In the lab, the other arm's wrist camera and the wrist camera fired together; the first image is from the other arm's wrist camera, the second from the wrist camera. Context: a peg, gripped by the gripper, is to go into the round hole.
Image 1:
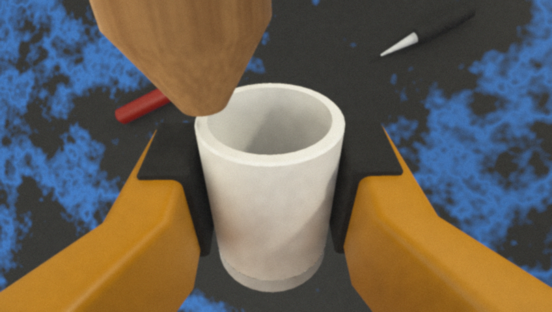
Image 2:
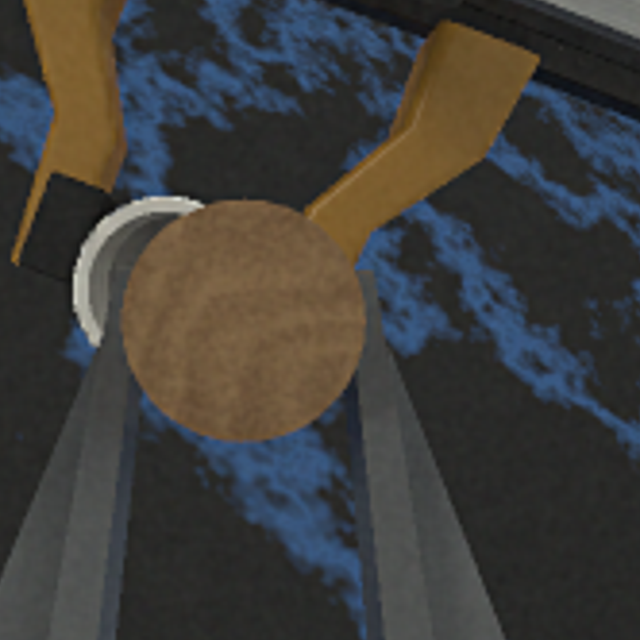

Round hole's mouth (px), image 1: [269, 115]
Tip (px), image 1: [203, 104]
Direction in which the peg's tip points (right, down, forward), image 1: [0.01, 0.78, 0.63]
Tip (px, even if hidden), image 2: [244, 287]
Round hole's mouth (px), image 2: [165, 289]
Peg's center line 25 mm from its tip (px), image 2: [244, 297]
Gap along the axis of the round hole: 5.1 mm
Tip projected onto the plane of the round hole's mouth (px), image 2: [244, 286]
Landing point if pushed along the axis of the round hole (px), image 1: [208, 130]
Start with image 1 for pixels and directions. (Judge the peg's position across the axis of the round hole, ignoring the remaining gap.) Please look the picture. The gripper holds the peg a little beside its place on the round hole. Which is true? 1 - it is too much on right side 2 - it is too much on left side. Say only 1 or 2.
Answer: 2
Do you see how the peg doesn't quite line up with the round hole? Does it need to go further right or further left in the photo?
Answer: It needs to go further right.
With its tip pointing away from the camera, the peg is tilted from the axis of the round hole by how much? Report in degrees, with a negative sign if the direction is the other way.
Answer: -1
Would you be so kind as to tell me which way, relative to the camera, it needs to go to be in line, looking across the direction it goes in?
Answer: Away from the camera
